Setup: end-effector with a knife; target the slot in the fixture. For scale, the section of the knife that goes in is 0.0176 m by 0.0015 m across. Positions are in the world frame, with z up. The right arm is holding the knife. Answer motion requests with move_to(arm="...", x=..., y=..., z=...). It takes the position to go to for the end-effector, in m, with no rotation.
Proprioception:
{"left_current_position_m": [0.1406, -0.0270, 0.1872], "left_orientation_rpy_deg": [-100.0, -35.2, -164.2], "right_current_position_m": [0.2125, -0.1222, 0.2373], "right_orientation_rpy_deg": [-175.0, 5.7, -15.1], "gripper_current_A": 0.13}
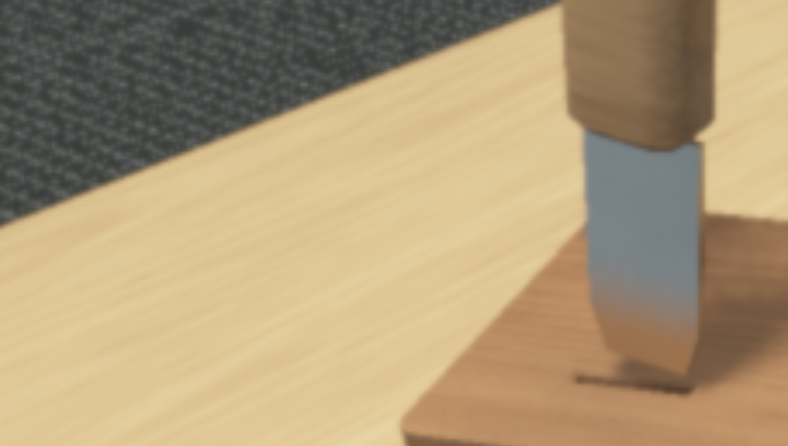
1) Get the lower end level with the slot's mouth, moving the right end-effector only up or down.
move_to(arm="right", x=0.2125, y=-0.1222, z=0.2329)
